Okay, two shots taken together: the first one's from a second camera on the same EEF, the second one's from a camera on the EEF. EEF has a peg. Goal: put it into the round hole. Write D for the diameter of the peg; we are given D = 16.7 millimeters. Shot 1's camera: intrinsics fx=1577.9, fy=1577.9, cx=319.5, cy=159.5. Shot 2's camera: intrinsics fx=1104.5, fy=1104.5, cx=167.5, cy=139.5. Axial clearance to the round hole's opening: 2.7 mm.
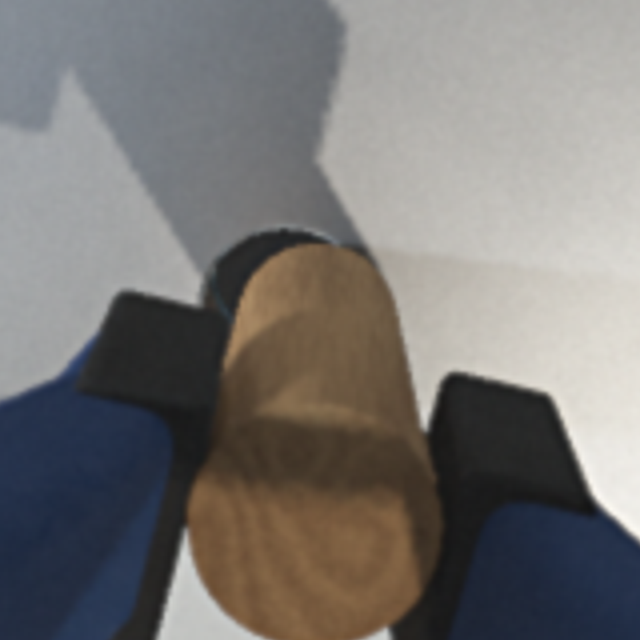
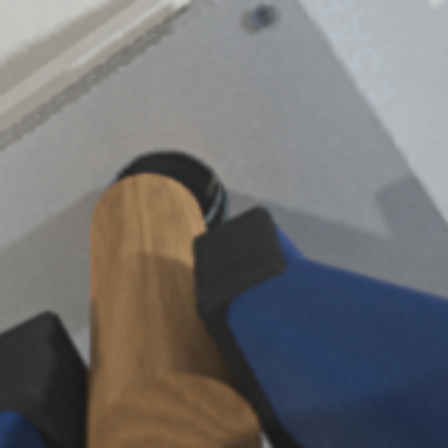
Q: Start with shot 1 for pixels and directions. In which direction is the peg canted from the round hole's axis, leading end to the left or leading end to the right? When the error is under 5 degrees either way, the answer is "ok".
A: ok
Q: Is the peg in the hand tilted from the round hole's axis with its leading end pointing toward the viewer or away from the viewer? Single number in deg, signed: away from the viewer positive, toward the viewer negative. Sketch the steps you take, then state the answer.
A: If it were straight, the peg would be seen about 18° from end-on
It's seen about 13° from end-on
Its back end leans 18 - 13 = 5° toward the viewer, so its leading end points away from the viewer
=> 5
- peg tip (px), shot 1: (318, 323)
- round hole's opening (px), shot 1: (285, 310)
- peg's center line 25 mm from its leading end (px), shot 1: (316, 385)
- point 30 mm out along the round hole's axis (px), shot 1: (272, 414)
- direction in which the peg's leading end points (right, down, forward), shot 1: [0.00, -0.12, 0.99]
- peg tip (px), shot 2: (146, 227)
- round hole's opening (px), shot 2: (166, 210)
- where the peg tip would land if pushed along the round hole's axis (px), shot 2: (146, 222)
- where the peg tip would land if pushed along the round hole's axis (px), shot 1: (318, 315)
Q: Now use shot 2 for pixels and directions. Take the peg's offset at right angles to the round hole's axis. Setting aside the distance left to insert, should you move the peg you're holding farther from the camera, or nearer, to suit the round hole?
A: Nearer
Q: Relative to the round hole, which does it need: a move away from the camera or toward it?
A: toward
